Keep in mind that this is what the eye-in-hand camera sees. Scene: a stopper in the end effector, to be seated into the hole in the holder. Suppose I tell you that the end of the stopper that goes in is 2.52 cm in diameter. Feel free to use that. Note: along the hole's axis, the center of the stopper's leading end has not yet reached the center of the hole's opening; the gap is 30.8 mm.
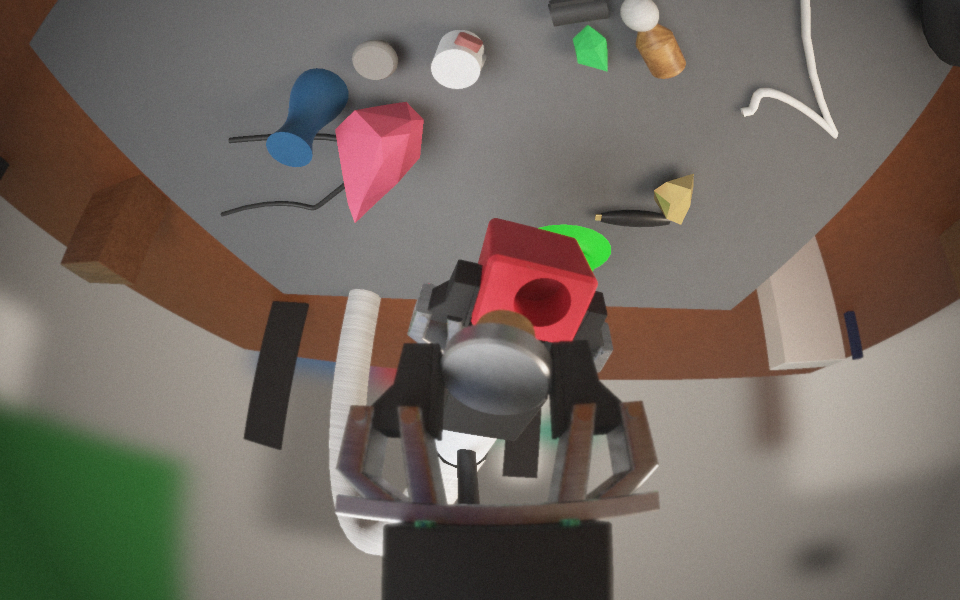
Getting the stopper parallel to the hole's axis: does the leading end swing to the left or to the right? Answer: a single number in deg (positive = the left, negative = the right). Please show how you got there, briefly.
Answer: Leading end at (505,333)
20 mm back along its center line: (495,375)
If it were straight, that would be at (506,372)
The difference has a component of 11.8 px to the left
At about 3.2 px/mm, that's 11.8 / 3.2 = 3.7 mm
Its tail end leans asin(3.7 / 20) = 11° that way, so its leading end points to the right
Answer: +11
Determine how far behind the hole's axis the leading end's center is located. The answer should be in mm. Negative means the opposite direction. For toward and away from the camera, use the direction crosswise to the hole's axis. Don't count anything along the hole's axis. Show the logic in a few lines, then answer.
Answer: Leading end at (505,333), hole at (542,303)
Gap along the axis ≈ 30.8 mm
Pushed straight in, it lands at (502,288)
Its miss has a component of 20.3 px toward the viewer
Scale that way ≈ 1.97 px/mm
Offset = 20.3 / 1.97 = 10.3 mm
Answer: -10.3
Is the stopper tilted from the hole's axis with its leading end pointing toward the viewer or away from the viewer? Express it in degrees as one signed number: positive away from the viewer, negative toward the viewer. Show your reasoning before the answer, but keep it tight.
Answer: Leading end at (505,333)
20 mm back along its center line: (495,375)
If it were straight, that would be at (506,372)
The difference has a component of 2.0 px away from the viewer
At about 2.3 px/mm, that's 2.0 / 2.3 = 0.9 mm
Its tail end leans asin(0.9 / 20) = 3° that way, so its leading end points toward the viewer
Answer: -3
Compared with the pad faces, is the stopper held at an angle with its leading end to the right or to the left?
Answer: Right
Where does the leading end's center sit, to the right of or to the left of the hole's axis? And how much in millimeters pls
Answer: 16.0 mm left
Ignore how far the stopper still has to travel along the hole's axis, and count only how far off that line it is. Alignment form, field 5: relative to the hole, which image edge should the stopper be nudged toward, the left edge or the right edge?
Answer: Right edge
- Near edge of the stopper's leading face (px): (500,309)
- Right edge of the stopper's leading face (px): (535,333)
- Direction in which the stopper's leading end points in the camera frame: [0.19, -0.58, 0.79]
